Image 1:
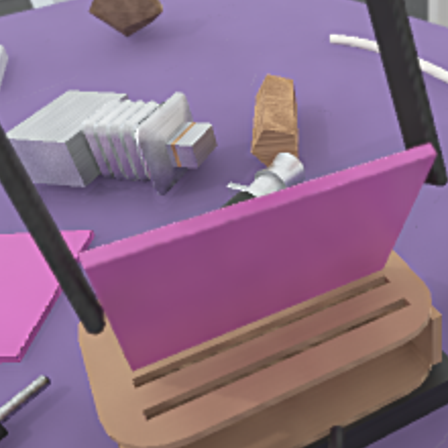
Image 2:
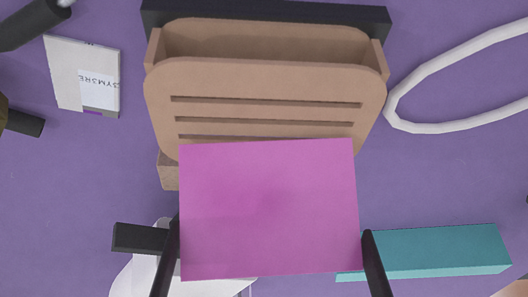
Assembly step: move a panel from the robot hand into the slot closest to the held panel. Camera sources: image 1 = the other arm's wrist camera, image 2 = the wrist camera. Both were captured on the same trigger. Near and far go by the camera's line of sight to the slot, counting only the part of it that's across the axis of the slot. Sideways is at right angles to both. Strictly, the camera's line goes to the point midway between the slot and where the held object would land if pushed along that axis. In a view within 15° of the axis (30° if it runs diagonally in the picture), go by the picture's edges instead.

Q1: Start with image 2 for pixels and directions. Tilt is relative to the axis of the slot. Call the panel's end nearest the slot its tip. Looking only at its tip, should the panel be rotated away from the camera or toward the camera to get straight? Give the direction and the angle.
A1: Away from the camera, 27°

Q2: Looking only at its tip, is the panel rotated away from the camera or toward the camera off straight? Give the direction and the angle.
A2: Toward the camera, 27°

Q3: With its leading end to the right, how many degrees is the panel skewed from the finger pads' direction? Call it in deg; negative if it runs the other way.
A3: -5

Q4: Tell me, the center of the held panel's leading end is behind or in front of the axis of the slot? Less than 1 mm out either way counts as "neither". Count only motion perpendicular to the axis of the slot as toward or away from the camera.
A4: In front

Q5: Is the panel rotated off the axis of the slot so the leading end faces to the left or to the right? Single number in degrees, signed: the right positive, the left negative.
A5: -1

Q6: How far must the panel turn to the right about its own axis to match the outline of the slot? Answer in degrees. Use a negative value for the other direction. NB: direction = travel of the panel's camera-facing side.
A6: 2
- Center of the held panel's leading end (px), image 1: [267, 311]
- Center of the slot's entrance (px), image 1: [270, 327]
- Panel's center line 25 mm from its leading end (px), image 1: [272, 266]
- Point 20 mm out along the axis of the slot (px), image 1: [254, 268]
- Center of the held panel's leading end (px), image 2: [266, 141]
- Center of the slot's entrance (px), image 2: [263, 138]
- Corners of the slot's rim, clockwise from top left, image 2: [177, 133], [347, 138], [345, 143], [178, 138]
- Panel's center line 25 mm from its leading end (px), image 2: [269, 203]
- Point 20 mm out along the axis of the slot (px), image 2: [264, 180]
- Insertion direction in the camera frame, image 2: [-0.02, -0.82, 0.58]
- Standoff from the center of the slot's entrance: 3.3 mm
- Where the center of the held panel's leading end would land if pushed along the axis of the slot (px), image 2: [265, 134]
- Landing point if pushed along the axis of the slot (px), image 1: [269, 320]

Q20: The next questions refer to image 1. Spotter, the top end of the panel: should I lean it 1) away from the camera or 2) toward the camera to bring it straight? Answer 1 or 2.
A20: 1

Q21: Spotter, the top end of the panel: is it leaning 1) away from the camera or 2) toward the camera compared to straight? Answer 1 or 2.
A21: 2

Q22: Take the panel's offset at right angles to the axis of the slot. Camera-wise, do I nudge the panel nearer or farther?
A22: nearer

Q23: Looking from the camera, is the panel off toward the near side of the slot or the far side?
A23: Far side

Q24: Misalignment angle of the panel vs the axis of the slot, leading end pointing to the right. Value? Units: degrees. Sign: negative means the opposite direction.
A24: -9
